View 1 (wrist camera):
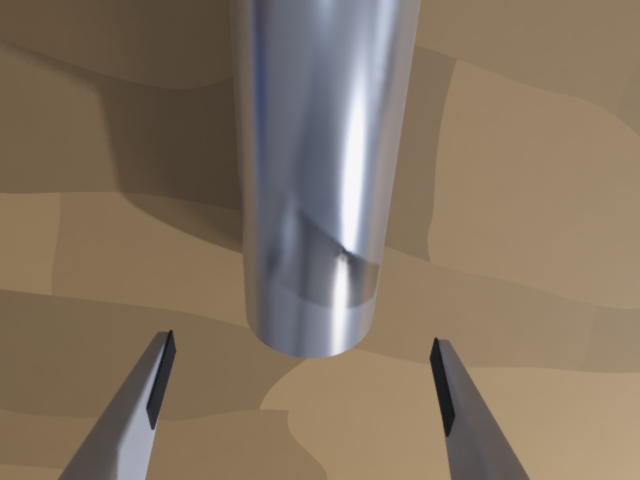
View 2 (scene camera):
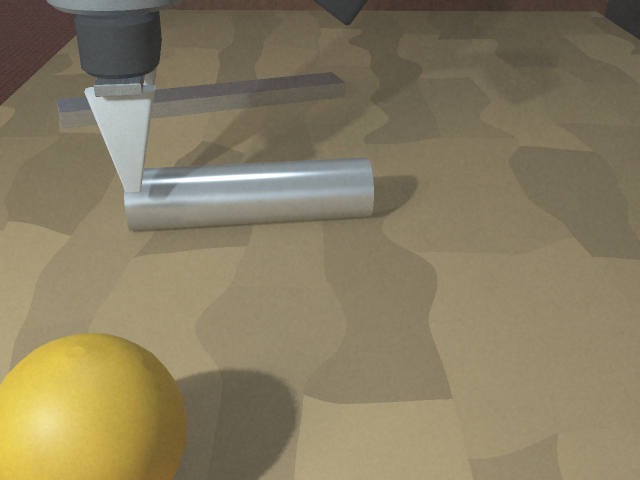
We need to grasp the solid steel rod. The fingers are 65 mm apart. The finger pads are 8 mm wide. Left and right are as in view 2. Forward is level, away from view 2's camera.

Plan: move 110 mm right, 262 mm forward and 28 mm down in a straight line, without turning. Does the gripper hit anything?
Yes
